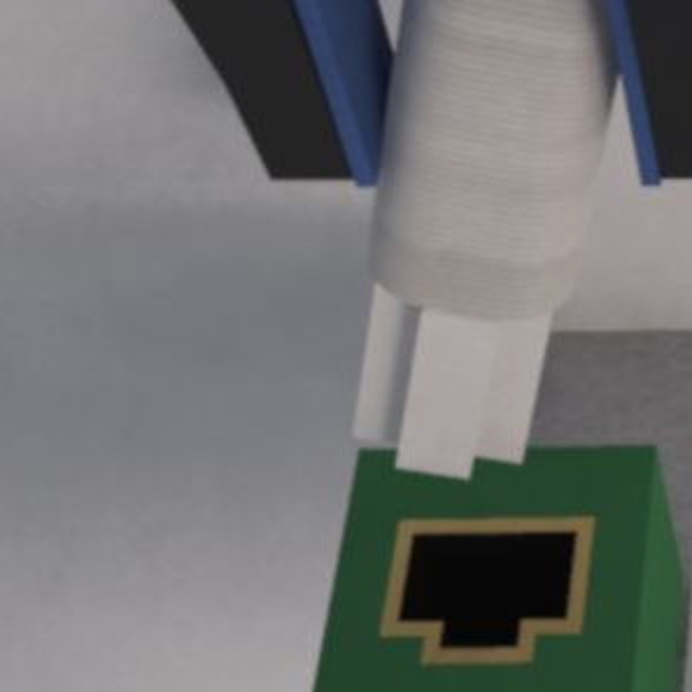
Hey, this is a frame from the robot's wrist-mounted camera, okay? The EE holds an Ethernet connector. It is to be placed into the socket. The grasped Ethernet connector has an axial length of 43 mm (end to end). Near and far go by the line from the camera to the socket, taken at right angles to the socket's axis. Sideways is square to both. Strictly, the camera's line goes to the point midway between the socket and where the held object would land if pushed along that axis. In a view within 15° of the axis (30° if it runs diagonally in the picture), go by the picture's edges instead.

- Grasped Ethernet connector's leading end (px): x=444, y=419
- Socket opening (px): x=488, y=576
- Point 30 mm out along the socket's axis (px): x=411, y=345
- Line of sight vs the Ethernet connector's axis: 45°
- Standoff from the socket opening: 14.5 mm
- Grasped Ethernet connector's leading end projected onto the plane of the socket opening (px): x=479, y=524
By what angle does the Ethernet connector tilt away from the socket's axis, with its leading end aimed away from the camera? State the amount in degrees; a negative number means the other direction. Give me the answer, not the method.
-7
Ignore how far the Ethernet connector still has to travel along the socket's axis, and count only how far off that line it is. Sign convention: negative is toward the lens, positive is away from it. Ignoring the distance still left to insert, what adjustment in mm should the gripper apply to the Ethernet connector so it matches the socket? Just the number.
-4.5
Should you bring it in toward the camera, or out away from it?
In toward the camera
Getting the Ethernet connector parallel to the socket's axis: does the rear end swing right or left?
Left
